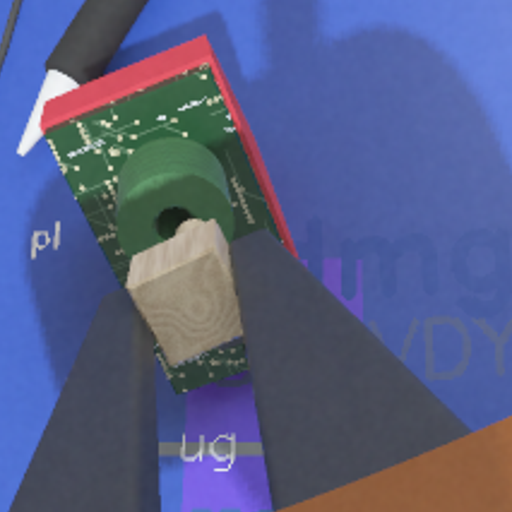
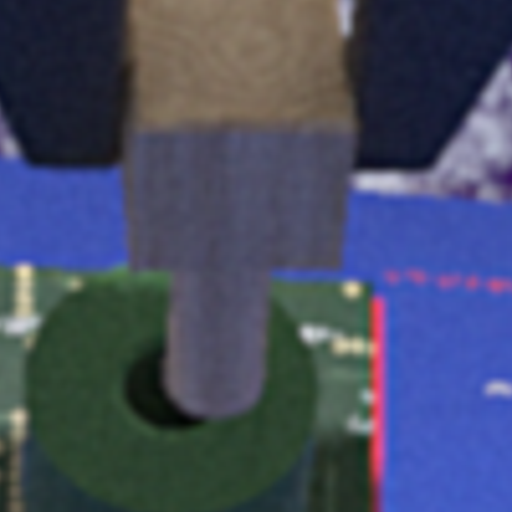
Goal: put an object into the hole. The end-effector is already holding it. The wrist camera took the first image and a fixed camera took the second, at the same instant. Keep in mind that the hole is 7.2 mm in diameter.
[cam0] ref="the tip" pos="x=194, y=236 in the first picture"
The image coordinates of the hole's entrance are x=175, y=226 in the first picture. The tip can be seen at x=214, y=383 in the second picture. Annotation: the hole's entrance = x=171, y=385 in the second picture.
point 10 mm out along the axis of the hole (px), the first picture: x=177, y=253
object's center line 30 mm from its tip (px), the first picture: x=192, y=299
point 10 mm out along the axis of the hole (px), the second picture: x=176, y=315
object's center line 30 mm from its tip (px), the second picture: x=235, y=88
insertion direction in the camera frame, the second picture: [-0.15, 0.42, 0.90]
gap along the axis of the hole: 3 mm
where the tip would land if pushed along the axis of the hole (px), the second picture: x=212, y=407
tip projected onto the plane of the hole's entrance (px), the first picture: x=193, y=228

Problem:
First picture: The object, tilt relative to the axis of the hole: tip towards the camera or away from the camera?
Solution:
away

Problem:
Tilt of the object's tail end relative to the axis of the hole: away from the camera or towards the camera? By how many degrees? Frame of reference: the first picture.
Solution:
towards, 10°

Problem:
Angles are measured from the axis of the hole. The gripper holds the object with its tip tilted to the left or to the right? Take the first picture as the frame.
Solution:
The tip is tilted to the right.

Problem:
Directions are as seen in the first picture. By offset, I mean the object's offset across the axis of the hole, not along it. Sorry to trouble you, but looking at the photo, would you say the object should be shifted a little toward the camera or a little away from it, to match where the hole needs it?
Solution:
toward
